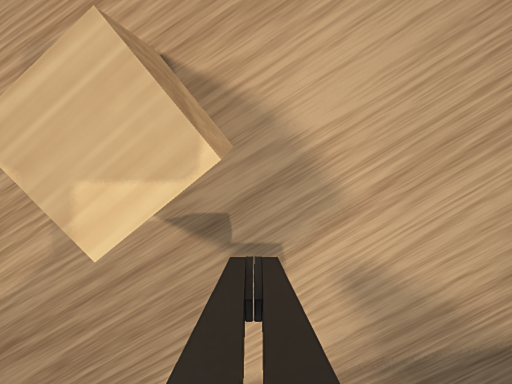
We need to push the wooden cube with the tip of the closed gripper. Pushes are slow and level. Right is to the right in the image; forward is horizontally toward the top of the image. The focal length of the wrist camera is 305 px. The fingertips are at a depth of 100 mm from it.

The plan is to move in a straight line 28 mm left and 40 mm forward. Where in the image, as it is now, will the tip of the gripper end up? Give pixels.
(158, 142)

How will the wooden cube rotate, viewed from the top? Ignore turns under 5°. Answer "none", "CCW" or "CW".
CCW

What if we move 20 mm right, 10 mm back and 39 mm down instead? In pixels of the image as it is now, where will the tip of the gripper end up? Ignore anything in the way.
(296, 246)

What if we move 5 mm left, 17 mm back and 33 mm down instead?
(243, 267)
